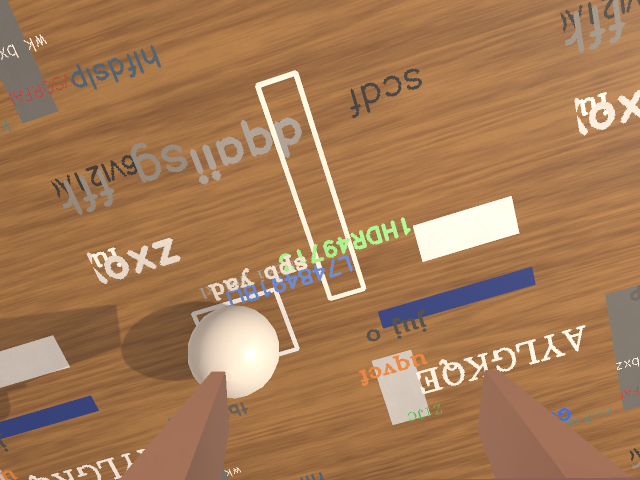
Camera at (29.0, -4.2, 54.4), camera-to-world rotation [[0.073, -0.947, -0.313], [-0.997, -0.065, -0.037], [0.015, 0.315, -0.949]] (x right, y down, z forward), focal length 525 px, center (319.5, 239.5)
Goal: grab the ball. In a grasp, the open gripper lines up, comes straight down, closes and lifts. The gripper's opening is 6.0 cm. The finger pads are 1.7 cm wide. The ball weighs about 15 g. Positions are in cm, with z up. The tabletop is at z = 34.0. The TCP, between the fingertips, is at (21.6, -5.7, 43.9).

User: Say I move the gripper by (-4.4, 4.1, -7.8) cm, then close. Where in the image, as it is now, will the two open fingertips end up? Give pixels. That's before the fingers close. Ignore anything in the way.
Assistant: (152, 371) and (303, 370)

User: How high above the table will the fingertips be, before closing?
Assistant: 2.1 cm

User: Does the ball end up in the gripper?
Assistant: Yes

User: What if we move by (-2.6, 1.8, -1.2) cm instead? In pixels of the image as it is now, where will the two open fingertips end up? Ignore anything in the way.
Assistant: (165, 452) and (385, 450)

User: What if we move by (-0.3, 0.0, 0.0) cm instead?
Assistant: (227, 410) and (478, 409)

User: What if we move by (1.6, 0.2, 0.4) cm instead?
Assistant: (216, 351) and (488, 350)

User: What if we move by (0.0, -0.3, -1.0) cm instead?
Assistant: (243, 378) and (478, 377)

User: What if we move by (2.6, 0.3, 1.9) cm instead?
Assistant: (200, 342) and (522, 340)

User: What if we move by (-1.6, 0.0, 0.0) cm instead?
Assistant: (226, 457) and (469, 455)

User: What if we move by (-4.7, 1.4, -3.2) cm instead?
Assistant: (197, 462) and (384, 460)
